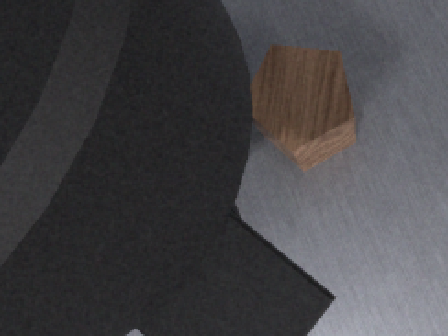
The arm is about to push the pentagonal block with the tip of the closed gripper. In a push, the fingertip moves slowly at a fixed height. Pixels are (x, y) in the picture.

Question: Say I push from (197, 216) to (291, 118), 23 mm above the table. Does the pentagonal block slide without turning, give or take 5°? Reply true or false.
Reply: true
